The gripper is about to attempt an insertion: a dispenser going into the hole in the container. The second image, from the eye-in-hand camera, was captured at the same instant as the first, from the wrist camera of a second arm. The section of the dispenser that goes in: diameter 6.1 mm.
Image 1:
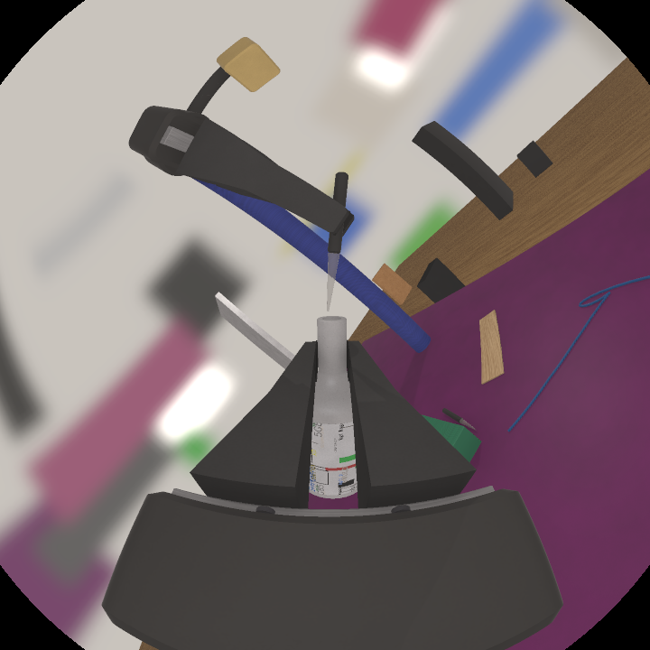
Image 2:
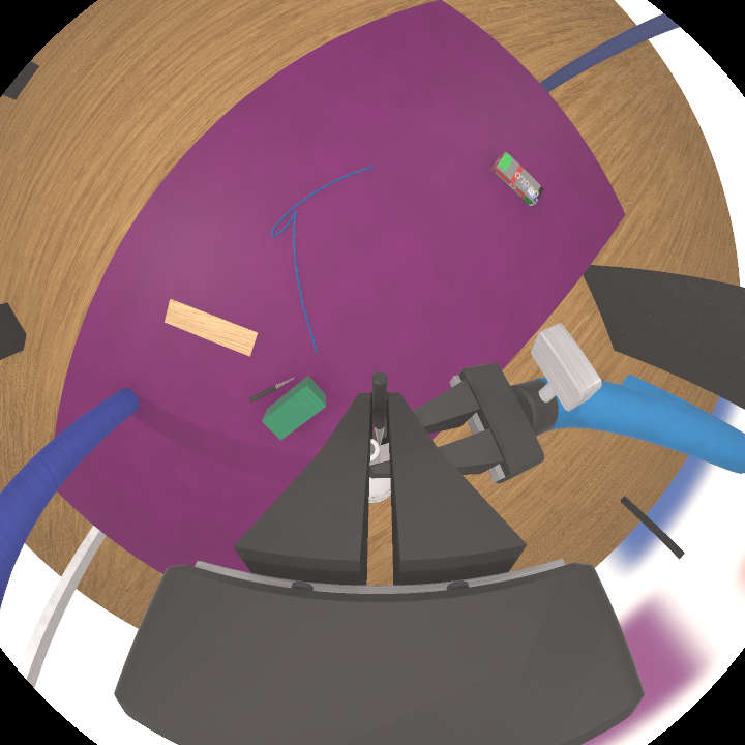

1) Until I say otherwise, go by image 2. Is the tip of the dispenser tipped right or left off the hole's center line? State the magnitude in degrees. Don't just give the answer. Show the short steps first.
Tip at (379, 446)
50 mm back along its center line: (379, 406)
If it were straight, that would be at (378, 418)
The difference has a component of 1.9 px right
At about 2.02 px/mm, that's 1.9 / 2.02 = 0.9 mm
Its rear end leans asin(0.9 / 50) = 1° that way, so its tip points left
Final answer: left, 1 degree

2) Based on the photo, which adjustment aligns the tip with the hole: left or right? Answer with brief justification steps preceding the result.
Tip at (379, 446), hole at (366, 449)
Gap along the axis ≈ 5.7 mm
Pushed straight in, it lands at (379, 448)
Its miss has a component of 12.5 px right
Scale that way ≈ 1.5 px/mm
Offset = 12.5 / 1.5 = 8.3 mm
Final answer: left

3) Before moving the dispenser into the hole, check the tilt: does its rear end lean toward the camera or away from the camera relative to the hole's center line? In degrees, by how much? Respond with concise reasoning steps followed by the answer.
If it were straight, the dispenser would be seen about 16° from end-on
It's seen about 23° from end-on
Its rear end leans 23 - 16 = 7° away from the camera, so its tip points toward the camera
Final answer: away, 7 degrees

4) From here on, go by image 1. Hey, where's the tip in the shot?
(327, 310)

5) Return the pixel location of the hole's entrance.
(331, 318)

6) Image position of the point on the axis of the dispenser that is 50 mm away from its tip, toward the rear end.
(337, 217)

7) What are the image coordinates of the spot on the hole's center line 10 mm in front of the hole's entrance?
(331, 300)

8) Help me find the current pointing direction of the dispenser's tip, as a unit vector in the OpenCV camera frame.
[-0.10, 0.96, 0.25]

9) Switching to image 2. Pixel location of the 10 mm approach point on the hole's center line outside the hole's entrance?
(366, 445)

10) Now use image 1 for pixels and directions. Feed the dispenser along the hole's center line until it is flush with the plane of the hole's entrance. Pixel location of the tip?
(328, 321)
